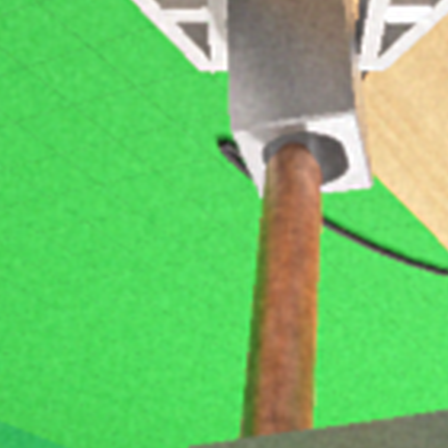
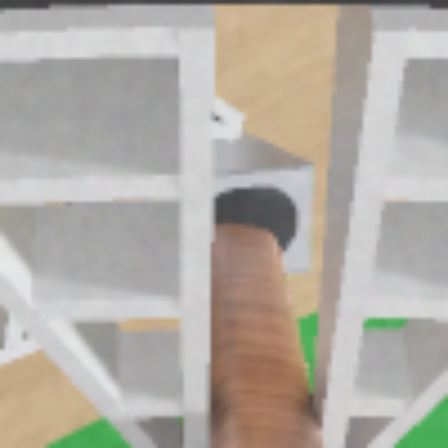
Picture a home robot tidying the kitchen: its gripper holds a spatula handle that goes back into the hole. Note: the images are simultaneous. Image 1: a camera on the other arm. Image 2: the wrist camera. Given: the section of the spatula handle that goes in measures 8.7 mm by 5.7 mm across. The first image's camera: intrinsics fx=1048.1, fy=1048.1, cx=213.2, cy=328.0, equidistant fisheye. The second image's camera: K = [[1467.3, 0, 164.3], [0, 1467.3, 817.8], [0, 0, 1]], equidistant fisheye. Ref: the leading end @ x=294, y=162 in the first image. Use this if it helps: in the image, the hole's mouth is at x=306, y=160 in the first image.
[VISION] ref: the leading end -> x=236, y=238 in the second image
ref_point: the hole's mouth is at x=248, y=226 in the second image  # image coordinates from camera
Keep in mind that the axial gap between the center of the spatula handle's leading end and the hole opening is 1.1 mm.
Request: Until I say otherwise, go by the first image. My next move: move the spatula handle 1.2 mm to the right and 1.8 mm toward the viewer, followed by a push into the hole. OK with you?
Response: Not yet. That move goes the wrong way. Tilt the spatula handle's rear end 4 deg to the right and 22 deg away from the viewer, pivoting on its leading end. Roll it 9 deg anticlockwise, as seen from its rear end. Move the spatula handle 1.2 mm to the right and 1.8 mm away from the viewer. Then guide it straight in.
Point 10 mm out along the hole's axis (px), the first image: x=312, y=248
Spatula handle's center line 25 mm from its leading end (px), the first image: x=282, y=348
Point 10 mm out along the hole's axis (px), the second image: x=290, y=251
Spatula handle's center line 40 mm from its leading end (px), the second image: x=258, y=391
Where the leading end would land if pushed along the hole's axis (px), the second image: x=231, y=236
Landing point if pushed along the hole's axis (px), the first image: x=294, y=152
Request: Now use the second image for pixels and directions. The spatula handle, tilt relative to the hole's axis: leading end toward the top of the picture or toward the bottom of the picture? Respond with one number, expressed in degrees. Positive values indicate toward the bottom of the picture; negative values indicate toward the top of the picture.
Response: -2
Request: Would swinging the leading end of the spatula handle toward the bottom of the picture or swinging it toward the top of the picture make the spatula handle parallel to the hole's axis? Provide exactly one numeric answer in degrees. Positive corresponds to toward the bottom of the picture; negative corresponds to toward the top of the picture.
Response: 2
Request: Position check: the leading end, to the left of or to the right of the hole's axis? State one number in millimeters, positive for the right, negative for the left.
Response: -1.9
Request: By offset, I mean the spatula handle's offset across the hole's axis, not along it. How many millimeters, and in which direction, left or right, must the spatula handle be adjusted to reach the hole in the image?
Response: 1.9 mm, right
